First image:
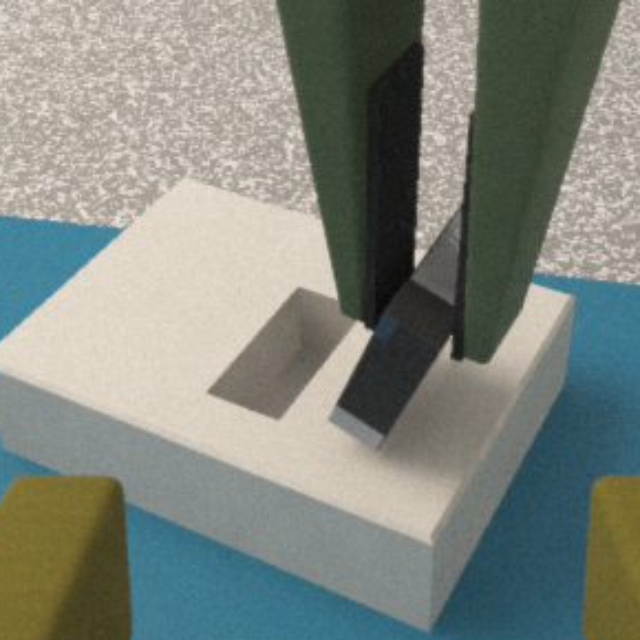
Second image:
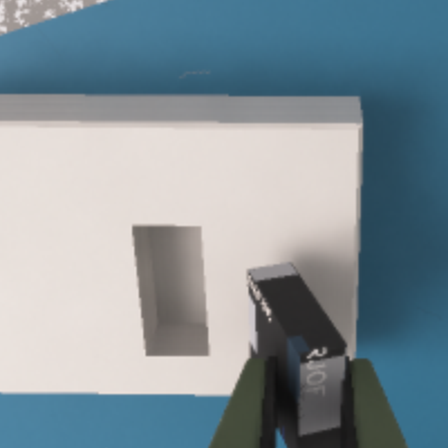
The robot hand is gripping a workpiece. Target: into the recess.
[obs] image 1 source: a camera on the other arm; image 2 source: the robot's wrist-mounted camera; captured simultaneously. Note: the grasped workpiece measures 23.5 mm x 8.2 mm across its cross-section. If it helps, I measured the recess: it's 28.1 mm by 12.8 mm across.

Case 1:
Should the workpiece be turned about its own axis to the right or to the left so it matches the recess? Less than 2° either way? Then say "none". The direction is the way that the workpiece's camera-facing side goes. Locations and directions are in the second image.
none
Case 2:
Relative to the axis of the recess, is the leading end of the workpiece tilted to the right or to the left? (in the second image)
left
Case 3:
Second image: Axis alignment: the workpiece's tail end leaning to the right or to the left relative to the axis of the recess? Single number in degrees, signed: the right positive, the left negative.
22
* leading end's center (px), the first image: (389, 380)
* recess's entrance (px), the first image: (289, 349)
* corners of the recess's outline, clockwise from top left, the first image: (298, 286), (366, 309), (279, 421), (205, 393)
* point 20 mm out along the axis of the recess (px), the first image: (282, 248)
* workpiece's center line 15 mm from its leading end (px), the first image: (421, 325)
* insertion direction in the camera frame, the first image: [0.01, 0.77, 0.63]
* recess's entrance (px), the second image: (172, 293)
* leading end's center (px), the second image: (269, 318)
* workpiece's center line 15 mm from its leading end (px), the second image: (295, 363)
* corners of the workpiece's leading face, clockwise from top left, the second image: (247, 268), (290, 261), (289, 364), (250, 372)
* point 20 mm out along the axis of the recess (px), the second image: (152, 346)
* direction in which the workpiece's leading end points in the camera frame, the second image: [-0.34, -0.52, 0.78]
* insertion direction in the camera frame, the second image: [0.01, -0.47, 0.88]
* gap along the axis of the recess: 4 mm
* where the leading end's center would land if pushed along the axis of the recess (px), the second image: (270, 308)
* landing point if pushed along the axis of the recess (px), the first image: (389, 400)
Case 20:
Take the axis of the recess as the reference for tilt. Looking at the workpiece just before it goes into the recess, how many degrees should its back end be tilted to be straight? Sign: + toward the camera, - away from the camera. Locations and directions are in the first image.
-15°
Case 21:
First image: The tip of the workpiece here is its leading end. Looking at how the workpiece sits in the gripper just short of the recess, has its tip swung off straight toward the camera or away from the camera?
Its tip has swung 15° away from the camera.
